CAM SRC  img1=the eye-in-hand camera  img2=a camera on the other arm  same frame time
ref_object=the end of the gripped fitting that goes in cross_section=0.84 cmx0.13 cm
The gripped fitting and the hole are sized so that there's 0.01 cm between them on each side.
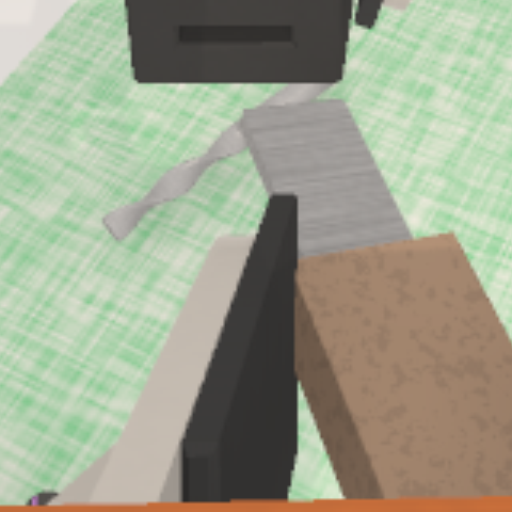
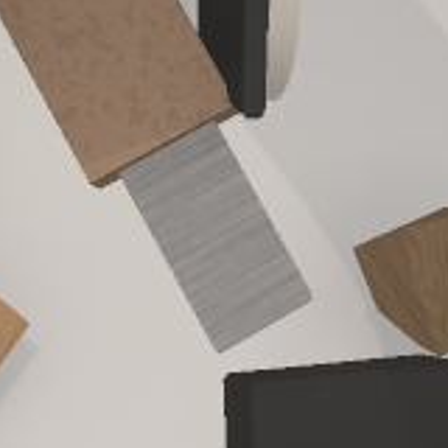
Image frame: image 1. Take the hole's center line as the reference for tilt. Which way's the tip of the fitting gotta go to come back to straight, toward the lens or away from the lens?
Away
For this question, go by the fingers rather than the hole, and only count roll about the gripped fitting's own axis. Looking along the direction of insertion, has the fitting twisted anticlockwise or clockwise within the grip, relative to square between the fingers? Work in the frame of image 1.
clockwise
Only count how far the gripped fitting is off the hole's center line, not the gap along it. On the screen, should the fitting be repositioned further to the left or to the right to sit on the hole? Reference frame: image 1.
It should be repositioned further to the left.
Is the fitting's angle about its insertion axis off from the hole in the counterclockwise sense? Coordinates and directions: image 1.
No.
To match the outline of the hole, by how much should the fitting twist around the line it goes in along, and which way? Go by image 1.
Anticlockwise, 15.2°.
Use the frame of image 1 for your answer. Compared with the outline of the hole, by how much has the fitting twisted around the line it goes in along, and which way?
Clockwise, 15.2°.
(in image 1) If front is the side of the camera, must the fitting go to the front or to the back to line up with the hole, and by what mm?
To the front, 3.4 mm.
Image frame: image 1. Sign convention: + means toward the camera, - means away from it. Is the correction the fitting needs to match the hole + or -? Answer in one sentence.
The correction is +.
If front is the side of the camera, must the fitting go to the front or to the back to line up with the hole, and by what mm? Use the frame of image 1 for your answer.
To the front, 3.4 mm.
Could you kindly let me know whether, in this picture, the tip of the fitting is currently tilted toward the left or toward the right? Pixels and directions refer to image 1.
The tip is tilted toward the left.
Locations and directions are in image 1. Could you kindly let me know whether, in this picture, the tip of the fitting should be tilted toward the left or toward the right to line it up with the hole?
The tip should be tilted toward the right.
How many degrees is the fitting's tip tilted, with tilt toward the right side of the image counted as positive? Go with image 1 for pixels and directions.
-26.2°
